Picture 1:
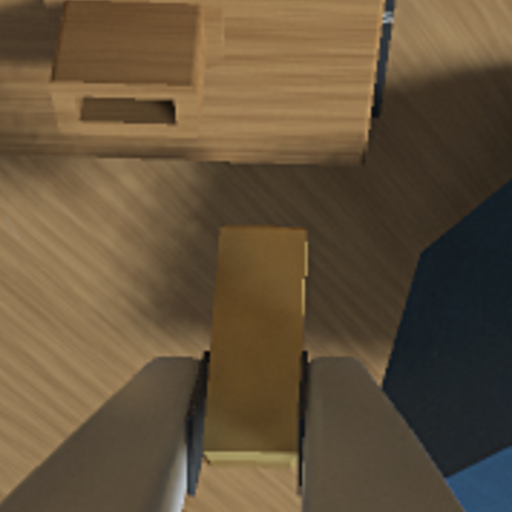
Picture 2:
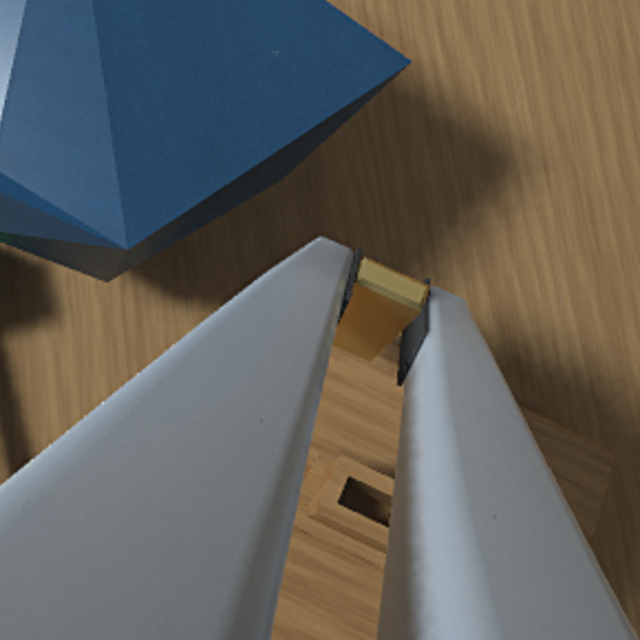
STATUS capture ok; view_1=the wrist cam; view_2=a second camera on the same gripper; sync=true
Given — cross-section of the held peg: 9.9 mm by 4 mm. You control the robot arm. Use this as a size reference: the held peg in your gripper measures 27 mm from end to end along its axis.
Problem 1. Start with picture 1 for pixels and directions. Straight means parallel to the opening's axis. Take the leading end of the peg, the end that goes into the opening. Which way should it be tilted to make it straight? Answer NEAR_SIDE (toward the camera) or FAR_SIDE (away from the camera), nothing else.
FAR_SIDE
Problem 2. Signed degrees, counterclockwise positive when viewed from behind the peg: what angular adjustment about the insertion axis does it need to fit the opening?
-3
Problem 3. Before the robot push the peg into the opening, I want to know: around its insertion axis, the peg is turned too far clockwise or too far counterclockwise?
Too far counterclockwise
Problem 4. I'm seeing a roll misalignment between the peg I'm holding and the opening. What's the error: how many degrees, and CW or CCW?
3° CCW
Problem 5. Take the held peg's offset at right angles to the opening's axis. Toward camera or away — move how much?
19 mm toward the camera.
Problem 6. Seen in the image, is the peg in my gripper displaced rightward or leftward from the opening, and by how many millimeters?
Rightward, 16 mm
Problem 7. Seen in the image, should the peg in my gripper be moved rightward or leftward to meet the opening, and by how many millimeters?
Leftward, 16 mm
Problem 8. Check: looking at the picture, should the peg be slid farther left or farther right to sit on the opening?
Farther left
